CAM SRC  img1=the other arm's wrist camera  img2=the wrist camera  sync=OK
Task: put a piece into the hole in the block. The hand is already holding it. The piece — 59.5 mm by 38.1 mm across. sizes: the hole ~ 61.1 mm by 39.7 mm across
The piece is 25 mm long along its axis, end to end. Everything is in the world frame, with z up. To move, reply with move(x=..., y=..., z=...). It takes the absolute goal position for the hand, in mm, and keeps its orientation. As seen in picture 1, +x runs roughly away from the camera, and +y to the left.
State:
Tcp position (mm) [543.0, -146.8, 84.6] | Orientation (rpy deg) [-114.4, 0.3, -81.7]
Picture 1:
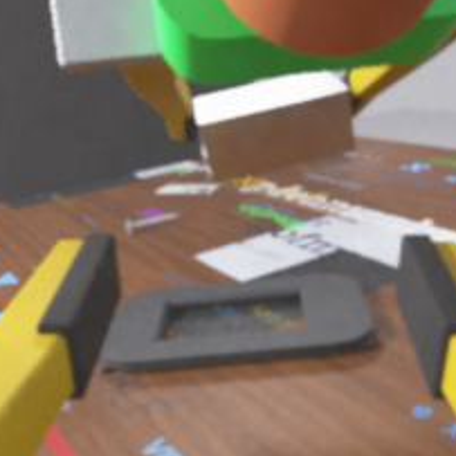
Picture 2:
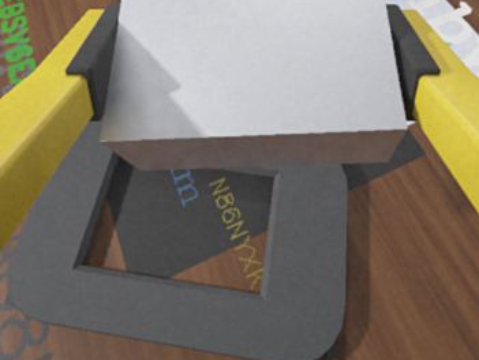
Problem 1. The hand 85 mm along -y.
move(x=543.0, y=-231.8, z=84.6)
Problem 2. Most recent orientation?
[-114.4, 0.3, -81.7]
